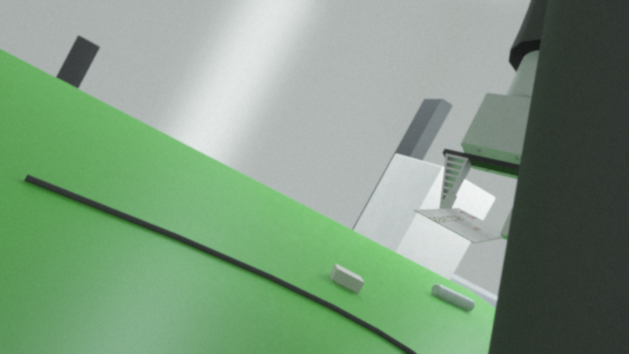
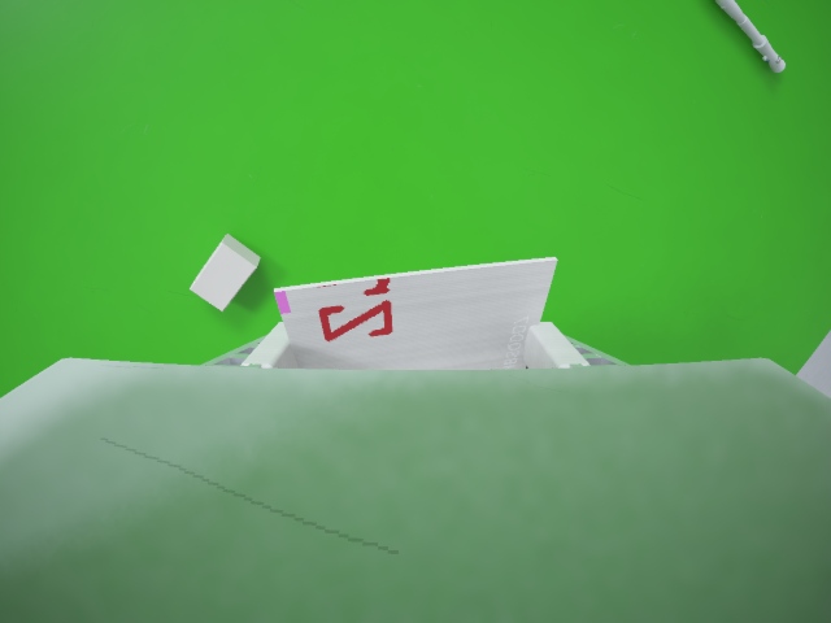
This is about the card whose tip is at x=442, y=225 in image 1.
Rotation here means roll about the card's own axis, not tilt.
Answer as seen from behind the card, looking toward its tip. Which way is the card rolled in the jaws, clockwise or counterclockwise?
Counterclockwise
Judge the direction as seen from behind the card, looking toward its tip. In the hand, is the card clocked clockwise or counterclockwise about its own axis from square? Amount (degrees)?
10 deg counterclockwise
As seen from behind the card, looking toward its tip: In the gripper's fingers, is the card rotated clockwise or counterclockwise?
Counterclockwise
